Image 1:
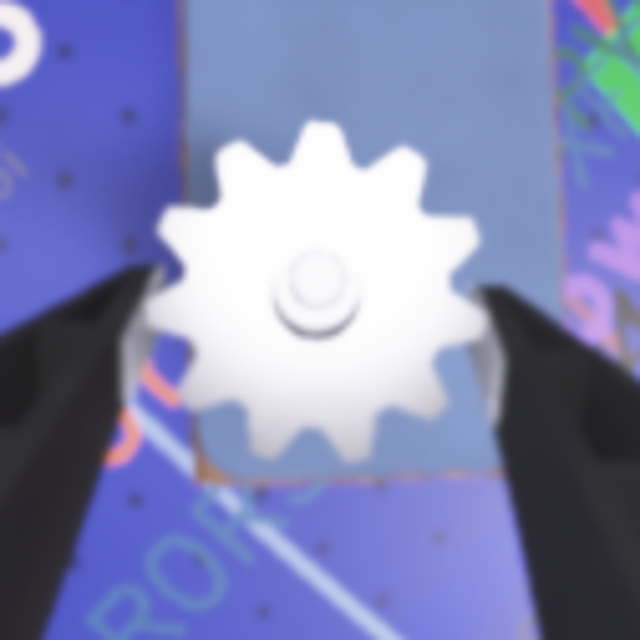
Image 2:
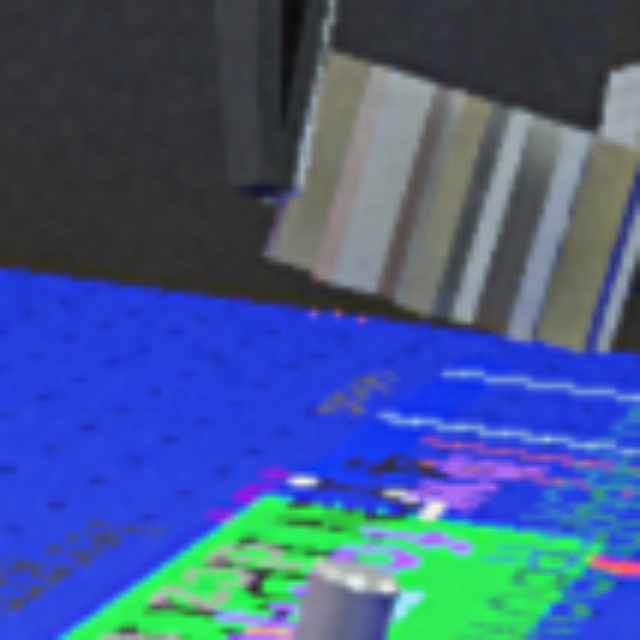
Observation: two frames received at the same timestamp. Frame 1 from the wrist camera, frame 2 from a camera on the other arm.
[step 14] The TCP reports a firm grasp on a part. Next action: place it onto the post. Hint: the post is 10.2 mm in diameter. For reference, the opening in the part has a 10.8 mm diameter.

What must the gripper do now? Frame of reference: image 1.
It's lined up and straight, so push it straight on.
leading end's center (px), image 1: (316, 287)
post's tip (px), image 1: (317, 279)
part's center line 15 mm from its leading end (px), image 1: (316, 293)
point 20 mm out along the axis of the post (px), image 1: (317, 284)
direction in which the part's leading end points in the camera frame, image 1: [0.02, 0.08, 1.00]
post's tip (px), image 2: (359, 570)
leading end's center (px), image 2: (437, 302)
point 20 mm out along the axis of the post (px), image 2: (408, 400)
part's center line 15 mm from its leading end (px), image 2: (475, 172)
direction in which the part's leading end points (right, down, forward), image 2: [-0.30, 0.95, 0.11]
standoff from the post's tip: 31.4 mm
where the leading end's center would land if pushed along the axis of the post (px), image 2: (359, 570)
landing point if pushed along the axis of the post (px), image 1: (317, 278)
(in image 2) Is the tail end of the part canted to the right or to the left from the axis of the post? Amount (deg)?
0°
